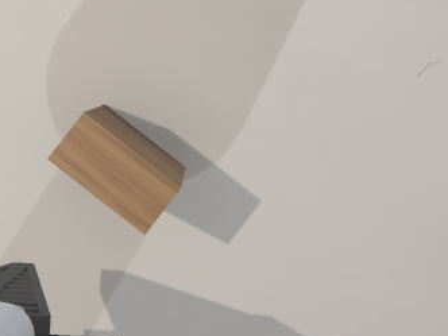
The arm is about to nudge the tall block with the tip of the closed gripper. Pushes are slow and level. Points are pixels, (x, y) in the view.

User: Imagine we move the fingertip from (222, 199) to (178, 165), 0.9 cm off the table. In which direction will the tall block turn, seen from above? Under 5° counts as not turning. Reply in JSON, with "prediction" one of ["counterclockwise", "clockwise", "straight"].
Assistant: {"prediction": "counterclockwise"}
